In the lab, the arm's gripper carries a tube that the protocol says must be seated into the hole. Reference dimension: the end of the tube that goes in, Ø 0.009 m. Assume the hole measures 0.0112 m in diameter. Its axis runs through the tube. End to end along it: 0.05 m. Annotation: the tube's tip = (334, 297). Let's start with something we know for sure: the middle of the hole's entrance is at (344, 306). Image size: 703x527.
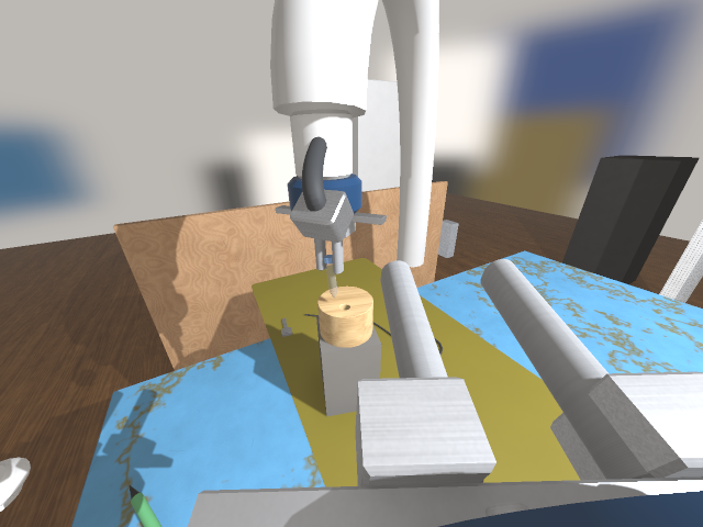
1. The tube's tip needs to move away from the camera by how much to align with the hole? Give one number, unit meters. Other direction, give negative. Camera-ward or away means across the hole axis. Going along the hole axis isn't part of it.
-0.0066
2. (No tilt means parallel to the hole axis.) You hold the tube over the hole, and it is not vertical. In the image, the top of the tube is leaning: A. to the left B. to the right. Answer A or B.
A
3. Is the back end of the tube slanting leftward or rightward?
It slants leftward.
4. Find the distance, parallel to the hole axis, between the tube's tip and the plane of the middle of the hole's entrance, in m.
0.0085 m
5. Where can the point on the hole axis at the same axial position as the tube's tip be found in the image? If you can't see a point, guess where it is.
(344, 300)
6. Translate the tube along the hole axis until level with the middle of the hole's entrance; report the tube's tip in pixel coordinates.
(334, 304)
